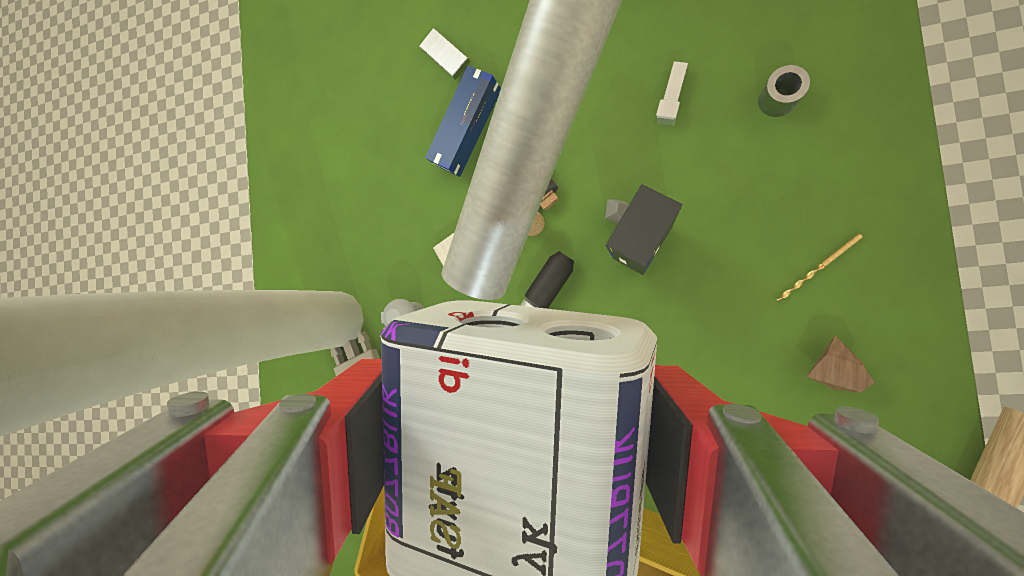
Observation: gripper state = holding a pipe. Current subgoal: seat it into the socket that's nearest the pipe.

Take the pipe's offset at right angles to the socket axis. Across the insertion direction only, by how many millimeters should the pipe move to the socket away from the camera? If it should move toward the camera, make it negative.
+3.8 mm
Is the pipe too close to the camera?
Yes.
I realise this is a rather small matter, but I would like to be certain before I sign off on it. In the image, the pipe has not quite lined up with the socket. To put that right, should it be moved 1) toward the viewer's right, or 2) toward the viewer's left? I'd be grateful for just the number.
1
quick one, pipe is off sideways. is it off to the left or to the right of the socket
to the left
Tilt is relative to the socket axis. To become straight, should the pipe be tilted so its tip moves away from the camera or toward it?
It should be tilted so its tip moves toward the camera.
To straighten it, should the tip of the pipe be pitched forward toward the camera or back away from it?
The tip should be pitched forward toward the camera.
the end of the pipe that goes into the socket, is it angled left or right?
left
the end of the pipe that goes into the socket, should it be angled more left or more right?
right
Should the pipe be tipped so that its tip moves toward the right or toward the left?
Its tip should move toward the right.
